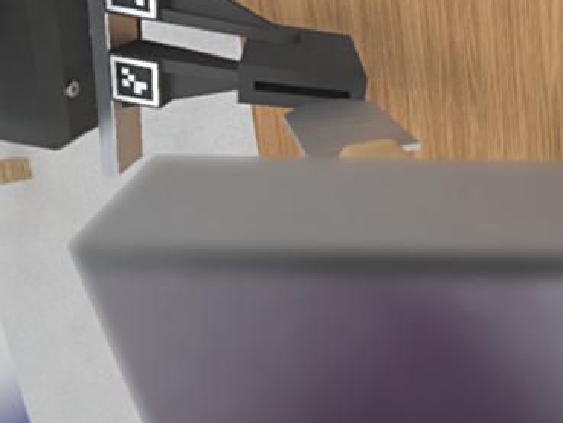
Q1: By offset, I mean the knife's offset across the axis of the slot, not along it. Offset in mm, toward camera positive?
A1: -3 mm

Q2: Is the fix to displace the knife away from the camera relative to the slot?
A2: No

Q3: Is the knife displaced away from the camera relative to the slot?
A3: Yes

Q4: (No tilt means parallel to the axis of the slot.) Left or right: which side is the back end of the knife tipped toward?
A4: Right

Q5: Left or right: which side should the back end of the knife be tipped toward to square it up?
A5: Left

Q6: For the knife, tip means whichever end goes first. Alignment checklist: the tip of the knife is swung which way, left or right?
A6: left

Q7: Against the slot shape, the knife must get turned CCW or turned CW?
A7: CW

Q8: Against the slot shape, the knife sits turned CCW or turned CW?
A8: CCW

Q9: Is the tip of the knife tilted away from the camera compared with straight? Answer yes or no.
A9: yes

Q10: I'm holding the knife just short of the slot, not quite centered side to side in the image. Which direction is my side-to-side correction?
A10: Leftward.

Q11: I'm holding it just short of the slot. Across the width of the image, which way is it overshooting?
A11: To the right.
